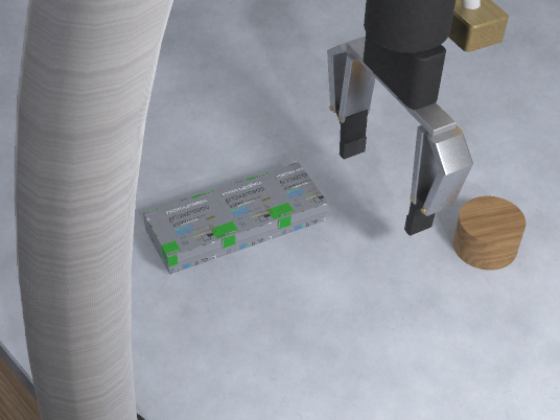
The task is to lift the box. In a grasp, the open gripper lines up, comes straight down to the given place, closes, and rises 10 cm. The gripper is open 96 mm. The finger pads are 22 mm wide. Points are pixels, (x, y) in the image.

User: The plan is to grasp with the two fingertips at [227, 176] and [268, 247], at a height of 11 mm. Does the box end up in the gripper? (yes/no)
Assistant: yes
